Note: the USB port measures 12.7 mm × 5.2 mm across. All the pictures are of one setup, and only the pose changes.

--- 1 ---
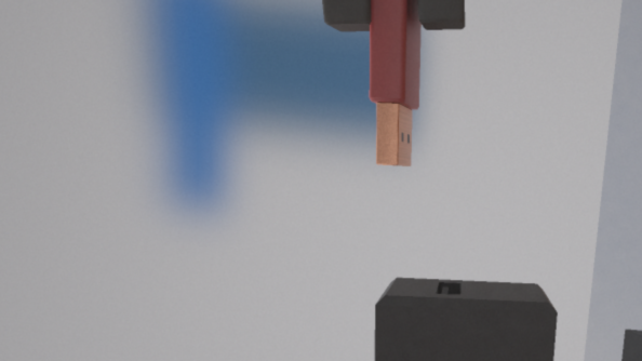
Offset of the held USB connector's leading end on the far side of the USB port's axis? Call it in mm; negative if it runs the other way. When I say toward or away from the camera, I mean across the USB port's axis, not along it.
0
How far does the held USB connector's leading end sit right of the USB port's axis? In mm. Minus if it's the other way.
-12
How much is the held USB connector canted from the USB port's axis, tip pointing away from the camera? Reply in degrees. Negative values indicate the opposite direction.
0
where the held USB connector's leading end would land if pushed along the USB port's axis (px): (392, 286)

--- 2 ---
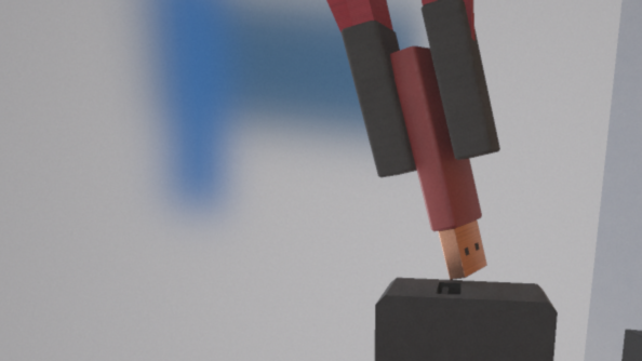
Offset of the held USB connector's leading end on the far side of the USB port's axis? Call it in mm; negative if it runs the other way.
+13
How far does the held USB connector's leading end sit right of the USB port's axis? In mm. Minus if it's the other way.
+4
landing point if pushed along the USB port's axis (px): (469, 278)

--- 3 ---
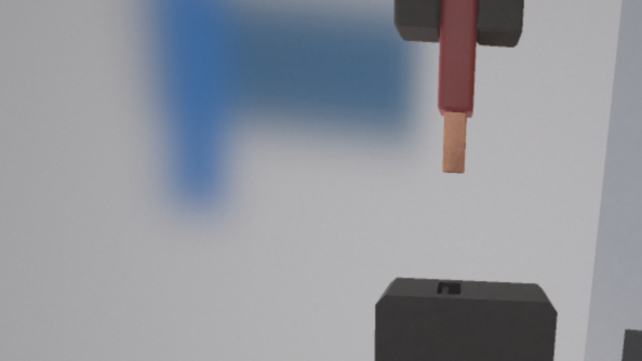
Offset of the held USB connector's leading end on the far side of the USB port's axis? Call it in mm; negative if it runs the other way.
0
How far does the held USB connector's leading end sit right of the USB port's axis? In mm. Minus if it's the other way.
0
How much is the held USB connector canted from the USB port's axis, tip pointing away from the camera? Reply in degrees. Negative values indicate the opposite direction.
0
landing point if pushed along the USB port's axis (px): (449, 288)

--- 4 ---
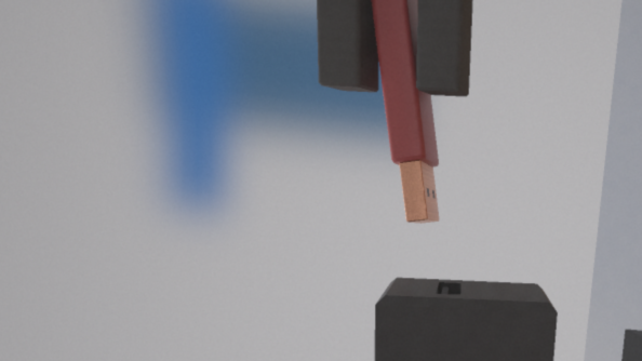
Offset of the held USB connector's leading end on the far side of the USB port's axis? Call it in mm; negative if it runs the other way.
-2
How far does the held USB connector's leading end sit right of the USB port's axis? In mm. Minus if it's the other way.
-6
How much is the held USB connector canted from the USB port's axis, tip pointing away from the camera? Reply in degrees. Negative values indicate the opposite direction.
-8
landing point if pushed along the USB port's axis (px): (421, 289)

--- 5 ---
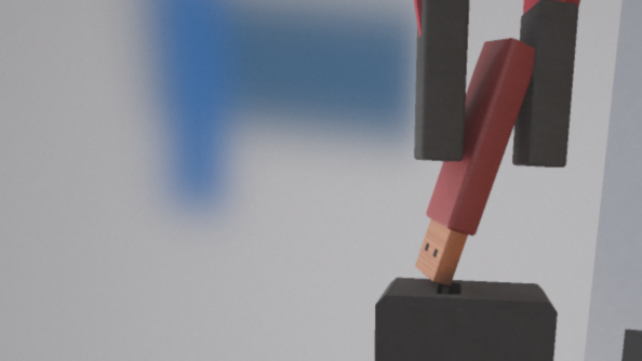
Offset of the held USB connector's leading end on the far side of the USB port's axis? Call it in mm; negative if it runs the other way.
+3
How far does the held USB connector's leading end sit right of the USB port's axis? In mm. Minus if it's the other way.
-4
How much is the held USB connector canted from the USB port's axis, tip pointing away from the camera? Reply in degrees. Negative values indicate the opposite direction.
0
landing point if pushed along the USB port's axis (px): (431, 285)

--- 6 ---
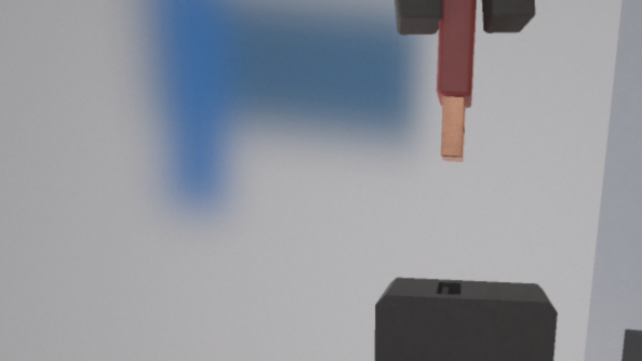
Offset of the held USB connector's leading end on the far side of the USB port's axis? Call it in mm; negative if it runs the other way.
+2
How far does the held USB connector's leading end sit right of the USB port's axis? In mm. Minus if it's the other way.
0
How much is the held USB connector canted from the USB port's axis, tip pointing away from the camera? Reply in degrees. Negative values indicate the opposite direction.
-4
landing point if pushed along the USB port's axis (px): (447, 286)

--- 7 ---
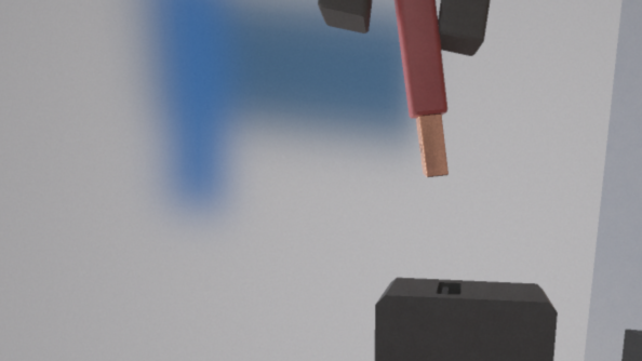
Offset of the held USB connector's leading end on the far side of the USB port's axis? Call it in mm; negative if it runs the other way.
-1
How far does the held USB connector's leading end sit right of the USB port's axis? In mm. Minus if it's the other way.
-4
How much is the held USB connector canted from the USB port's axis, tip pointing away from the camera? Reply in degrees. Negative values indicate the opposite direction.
+3
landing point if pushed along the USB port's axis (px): (431, 288)
